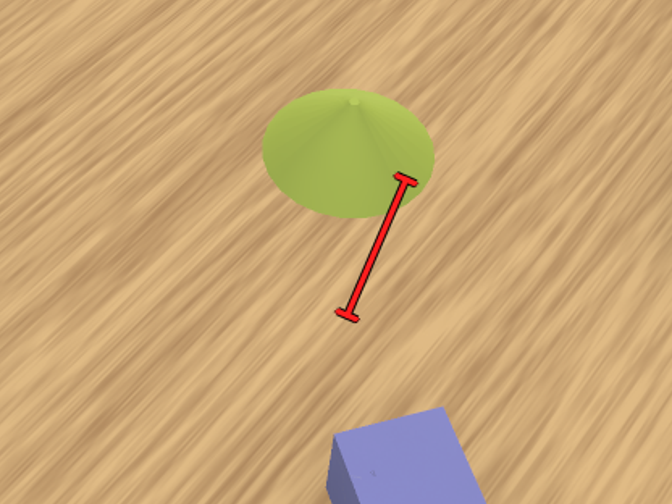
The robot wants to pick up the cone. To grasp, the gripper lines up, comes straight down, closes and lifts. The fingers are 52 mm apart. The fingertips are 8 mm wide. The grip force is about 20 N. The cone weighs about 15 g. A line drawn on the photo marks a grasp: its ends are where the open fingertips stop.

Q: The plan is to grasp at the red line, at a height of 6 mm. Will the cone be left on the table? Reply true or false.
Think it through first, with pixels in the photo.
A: Open fingertips: (347, 315) and (405, 179)
Way in: a finger hits the cone at (397, 161).
Answer: true
